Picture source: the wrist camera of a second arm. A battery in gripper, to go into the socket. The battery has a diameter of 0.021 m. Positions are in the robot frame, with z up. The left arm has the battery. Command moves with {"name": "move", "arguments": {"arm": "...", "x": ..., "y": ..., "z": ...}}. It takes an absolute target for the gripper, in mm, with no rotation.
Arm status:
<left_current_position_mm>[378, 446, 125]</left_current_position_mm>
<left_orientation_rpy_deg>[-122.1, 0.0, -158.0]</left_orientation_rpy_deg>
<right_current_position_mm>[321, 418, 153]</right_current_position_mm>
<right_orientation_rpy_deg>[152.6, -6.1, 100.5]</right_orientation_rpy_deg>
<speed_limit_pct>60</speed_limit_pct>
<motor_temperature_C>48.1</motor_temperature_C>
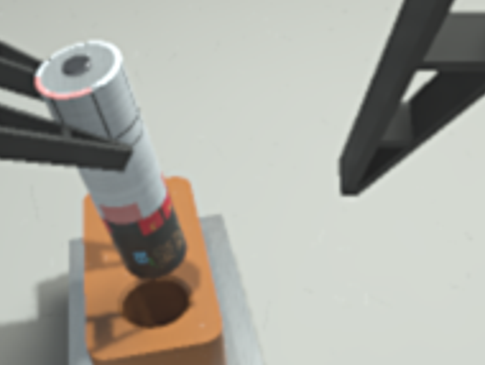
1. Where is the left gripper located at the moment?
[378, 446, 125]

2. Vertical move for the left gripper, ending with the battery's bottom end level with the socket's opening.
{"name": "move", "arguments": {"arm": "left", "x": 378, "y": 446, "z": 110}}
